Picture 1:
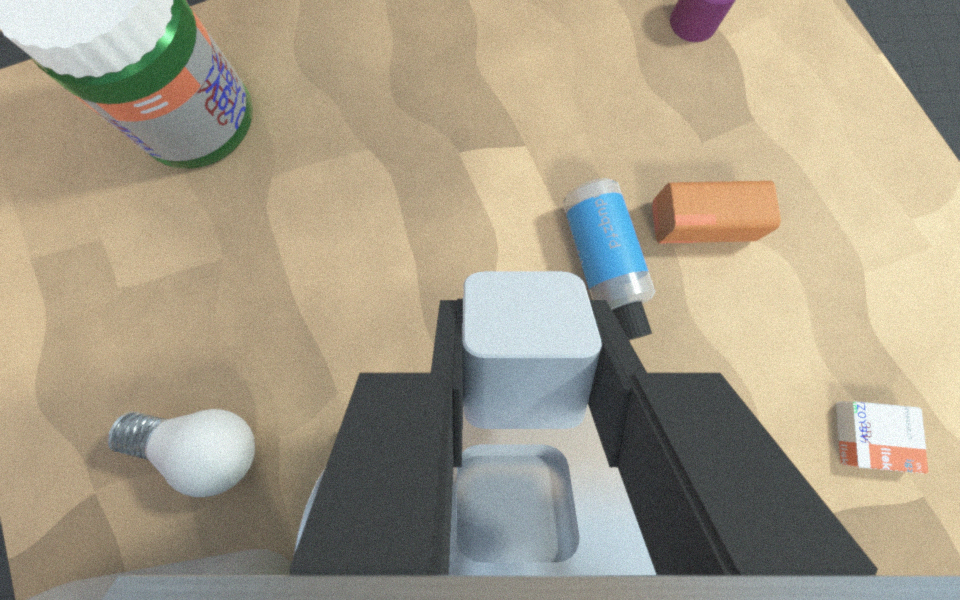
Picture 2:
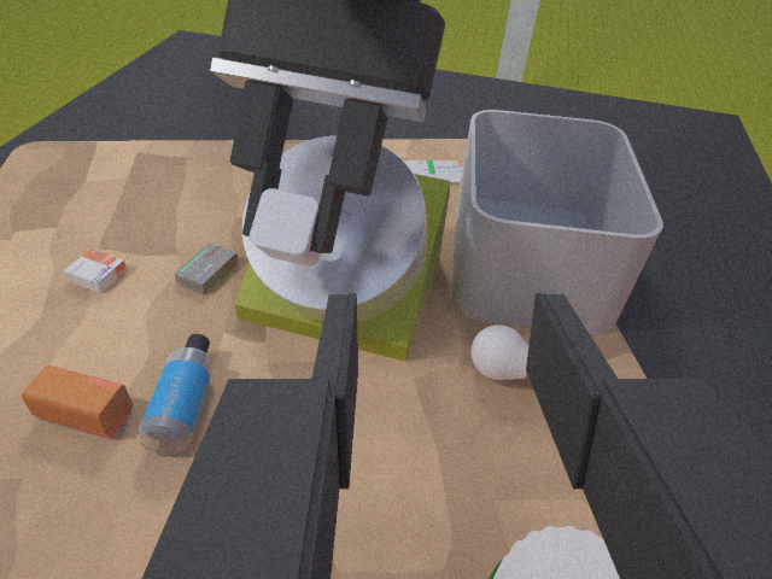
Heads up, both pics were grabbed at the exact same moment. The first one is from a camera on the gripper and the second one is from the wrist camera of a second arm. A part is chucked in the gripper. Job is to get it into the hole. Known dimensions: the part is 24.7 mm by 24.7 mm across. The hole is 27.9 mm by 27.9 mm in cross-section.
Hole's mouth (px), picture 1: x=515, y=498
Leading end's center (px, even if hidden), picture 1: x=520, y=382
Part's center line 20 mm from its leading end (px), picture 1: x=527, y=313
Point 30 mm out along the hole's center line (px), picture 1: x=524, y=433
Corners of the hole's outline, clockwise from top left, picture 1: x=457, y=444, x=565, y=444, x=583, y=562, x=455, y=562
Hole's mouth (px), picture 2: x=320, y=230
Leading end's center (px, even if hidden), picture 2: x=297, y=235
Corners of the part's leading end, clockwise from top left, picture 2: x=279, y=204, x=330, y=215, x=315, y=267, x=264, y=255
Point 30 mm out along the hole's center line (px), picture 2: x=306, y=205
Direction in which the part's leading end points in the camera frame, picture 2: [0.12, 0.18, 0.98]
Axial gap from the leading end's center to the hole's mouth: 28.0 mm
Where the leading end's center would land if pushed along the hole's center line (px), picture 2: x=311, y=256
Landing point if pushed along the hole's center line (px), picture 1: x=512, y=446
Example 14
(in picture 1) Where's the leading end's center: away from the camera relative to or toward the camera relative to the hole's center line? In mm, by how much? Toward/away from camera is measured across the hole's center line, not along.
Away, 13.3 mm
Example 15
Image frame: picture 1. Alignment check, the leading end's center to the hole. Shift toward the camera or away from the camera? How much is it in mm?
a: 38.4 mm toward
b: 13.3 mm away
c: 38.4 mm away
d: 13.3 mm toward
d
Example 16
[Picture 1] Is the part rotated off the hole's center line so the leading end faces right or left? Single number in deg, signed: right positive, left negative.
1
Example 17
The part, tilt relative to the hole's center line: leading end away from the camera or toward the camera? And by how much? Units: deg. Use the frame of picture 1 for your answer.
Toward, 5 degrees
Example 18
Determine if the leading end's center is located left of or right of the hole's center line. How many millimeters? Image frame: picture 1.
Left, 2.2 mm
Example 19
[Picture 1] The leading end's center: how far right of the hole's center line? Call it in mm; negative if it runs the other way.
-2.2
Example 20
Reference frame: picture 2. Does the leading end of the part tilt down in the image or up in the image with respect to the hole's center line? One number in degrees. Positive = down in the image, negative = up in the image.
-5
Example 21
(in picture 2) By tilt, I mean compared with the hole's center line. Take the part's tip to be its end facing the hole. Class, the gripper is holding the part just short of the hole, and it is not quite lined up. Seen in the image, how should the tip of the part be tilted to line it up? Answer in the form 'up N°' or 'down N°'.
down 5°
